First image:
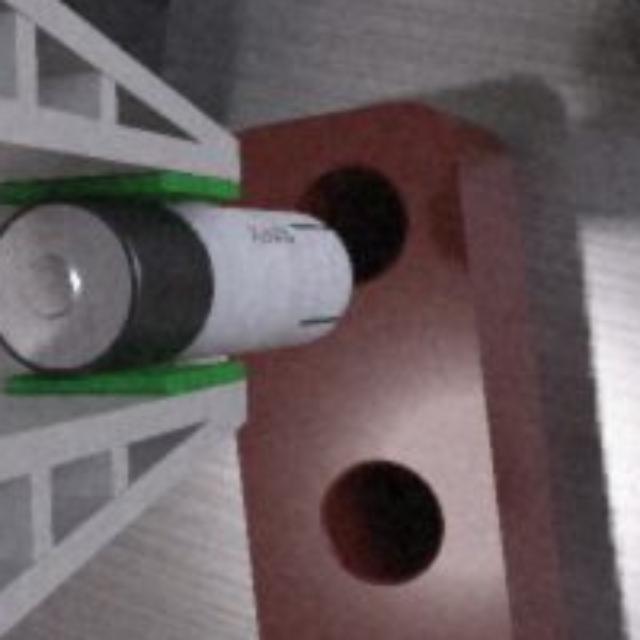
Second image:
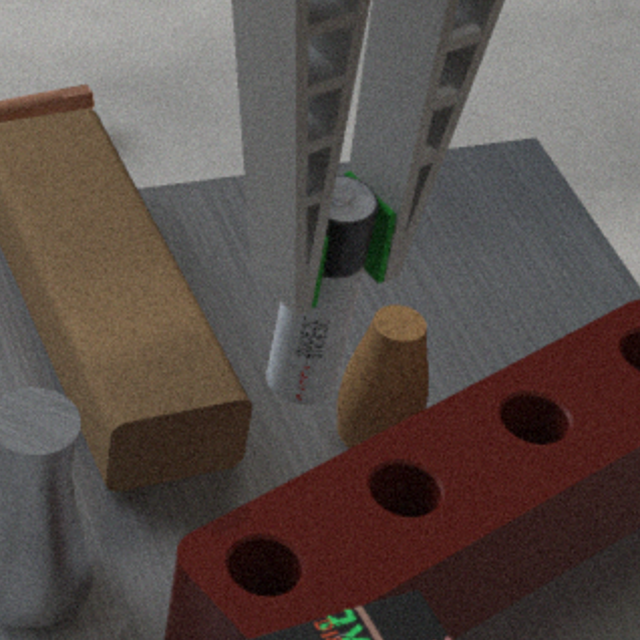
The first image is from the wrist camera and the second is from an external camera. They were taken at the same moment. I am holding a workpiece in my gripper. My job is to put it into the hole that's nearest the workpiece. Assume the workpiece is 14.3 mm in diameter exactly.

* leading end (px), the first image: [289, 279]
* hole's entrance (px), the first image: [346, 225]
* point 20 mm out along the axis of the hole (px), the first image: [298, 221]
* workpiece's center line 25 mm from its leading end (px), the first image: [191, 282]
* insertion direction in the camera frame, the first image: [0.46, -0.04, 0.89]
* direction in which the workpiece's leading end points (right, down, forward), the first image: [0.49, -0.04, 0.87]
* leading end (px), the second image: [300, 380]
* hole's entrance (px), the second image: [265, 565]
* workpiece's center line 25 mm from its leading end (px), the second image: [320, 293]
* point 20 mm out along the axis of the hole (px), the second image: [276, 504]
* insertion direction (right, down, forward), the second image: [-0.05, 0.74, 0.67]
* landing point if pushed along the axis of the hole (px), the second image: [272, 528]
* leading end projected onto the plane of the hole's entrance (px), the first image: [403, 275]
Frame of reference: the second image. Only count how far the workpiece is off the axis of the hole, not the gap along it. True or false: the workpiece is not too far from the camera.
False
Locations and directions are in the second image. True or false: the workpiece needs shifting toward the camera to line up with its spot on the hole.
True
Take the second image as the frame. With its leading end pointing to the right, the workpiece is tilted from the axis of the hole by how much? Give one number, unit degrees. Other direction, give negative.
-1
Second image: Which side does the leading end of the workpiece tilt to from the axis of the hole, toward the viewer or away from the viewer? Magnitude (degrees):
1° away
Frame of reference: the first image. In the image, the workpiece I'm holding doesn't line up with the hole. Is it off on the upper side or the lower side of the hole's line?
lower
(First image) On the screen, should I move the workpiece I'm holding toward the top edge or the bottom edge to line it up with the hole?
top
